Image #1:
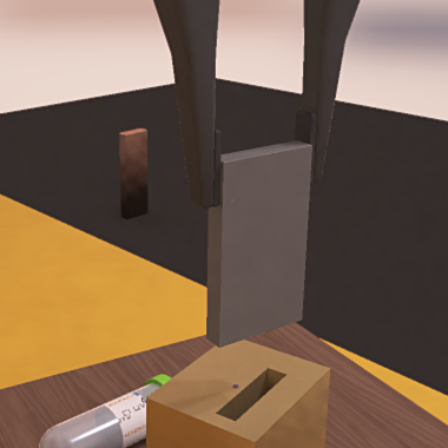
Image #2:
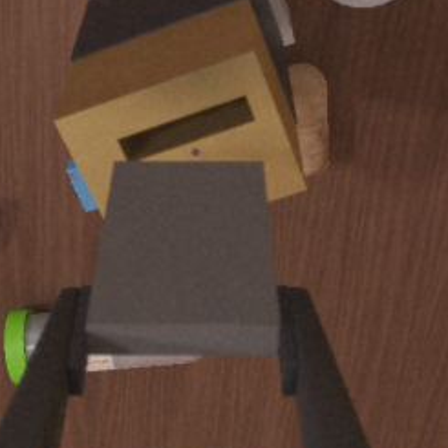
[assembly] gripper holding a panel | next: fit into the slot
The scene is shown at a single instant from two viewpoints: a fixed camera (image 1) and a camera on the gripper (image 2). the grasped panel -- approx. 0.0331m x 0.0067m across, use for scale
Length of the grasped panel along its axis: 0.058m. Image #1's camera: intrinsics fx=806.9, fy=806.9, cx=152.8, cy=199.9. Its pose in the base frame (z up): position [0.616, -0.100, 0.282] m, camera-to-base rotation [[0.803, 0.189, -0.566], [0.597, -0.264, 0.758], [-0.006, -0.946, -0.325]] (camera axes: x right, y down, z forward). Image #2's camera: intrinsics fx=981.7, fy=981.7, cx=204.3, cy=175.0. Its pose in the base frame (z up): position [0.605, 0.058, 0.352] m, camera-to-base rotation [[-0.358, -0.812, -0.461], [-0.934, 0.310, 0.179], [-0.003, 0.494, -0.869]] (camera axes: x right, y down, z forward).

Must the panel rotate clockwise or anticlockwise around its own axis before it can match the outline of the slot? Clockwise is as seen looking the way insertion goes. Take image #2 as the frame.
anticlockwise
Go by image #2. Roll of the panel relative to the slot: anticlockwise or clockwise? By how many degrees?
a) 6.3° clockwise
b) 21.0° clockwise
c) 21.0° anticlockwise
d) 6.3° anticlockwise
b
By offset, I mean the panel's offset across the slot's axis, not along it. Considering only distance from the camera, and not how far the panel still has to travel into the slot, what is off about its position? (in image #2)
It is too close to the camera
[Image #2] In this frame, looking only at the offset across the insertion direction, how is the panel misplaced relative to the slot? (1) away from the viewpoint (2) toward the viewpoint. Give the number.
2
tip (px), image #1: (255, 329)
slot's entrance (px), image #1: (252, 393)
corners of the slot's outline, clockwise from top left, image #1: (215, 413), (268, 367), (287, 374), (235, 421)
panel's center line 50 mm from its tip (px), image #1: (261, 177)
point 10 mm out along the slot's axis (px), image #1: (253, 366)
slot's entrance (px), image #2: (185, 130)
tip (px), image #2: (188, 173)
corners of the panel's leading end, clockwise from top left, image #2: (114, 160), (263, 160), (262, 186), (115, 186)
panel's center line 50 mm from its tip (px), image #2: (184, 312)
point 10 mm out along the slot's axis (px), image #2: (185, 149)
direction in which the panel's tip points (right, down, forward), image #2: [0.00, -0.49, 0.87]
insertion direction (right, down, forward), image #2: [0.00, -0.49, 0.87]
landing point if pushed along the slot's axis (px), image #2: (190, 125)
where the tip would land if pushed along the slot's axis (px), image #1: (252, 396)
